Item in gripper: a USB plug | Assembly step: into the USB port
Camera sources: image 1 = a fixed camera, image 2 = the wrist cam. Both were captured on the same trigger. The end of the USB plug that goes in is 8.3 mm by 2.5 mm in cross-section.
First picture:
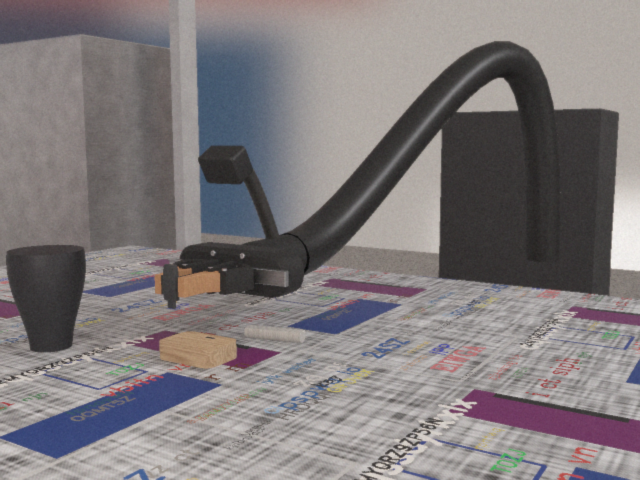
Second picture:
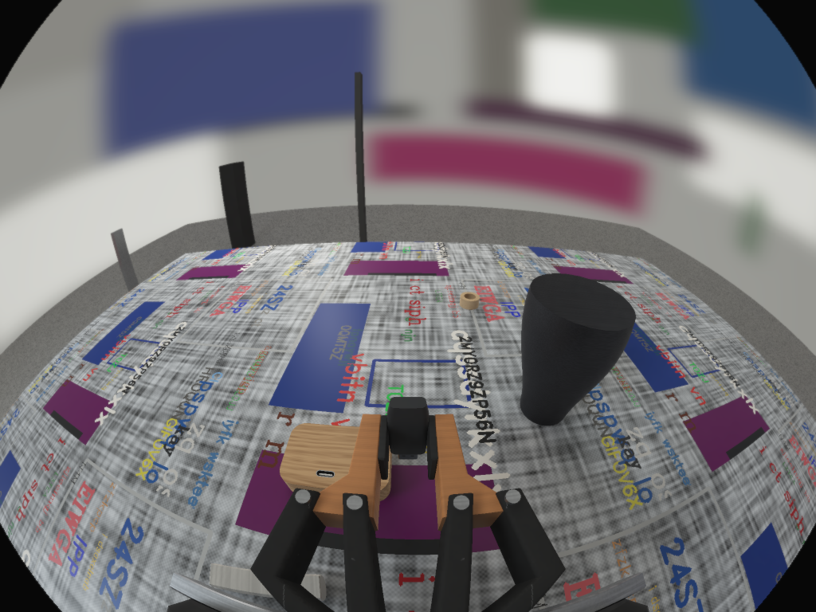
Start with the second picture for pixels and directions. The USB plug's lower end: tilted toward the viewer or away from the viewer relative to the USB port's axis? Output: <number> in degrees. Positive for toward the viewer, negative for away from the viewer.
0.0
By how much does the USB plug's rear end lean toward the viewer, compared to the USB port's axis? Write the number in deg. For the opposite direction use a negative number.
0.0
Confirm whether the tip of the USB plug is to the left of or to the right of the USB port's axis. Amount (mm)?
Right, 38 mm
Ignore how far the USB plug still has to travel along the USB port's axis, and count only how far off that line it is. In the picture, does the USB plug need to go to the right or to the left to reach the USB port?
It needs to go to the left.
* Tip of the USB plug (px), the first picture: (171, 308)
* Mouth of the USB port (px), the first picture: (210, 337)
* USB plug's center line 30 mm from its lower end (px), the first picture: (170, 272)
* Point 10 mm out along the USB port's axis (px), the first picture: (209, 325)
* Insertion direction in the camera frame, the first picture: [0.00, 0.99, 0.14]
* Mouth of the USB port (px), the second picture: (325, 473)
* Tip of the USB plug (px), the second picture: (408, 457)
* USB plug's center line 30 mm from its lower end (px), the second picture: (408, 414)
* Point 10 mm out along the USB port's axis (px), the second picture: (320, 464)
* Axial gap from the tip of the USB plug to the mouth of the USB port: 20 mm
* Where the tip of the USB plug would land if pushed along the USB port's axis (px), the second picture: (408, 476)
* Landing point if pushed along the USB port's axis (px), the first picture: (172, 331)
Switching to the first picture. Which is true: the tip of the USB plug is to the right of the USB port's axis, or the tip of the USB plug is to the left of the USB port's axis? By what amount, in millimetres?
Left, 30 mm
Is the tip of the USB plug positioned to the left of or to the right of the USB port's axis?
Left
